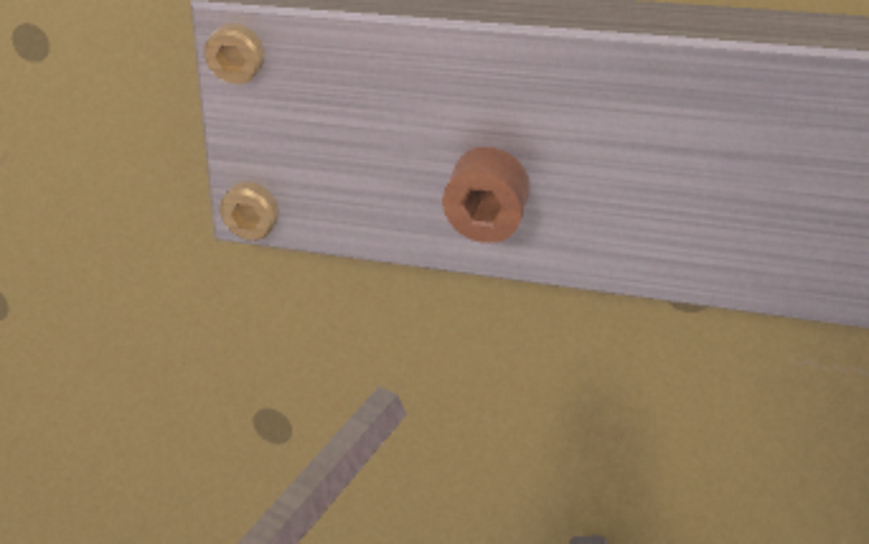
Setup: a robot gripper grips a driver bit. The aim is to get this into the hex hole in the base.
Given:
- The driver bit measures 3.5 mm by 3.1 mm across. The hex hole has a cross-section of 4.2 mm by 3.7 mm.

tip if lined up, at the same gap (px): (393, 443)
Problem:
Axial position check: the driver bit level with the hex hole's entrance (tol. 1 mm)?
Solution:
no
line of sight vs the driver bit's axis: 46°
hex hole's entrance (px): (481, 207)
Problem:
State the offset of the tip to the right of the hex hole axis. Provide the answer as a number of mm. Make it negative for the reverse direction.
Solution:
-1.4
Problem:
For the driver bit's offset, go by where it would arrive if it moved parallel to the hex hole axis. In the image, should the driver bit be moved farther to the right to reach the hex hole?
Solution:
Yes
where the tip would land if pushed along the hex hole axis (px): (478, 176)
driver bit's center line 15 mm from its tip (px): (288, 519)
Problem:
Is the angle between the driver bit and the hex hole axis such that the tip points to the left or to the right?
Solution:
right
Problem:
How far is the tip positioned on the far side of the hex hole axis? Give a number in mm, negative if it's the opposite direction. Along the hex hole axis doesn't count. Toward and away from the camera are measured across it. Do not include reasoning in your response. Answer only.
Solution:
-3.4
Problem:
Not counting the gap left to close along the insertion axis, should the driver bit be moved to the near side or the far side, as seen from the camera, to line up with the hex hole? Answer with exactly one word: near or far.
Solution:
far
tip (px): (389, 404)
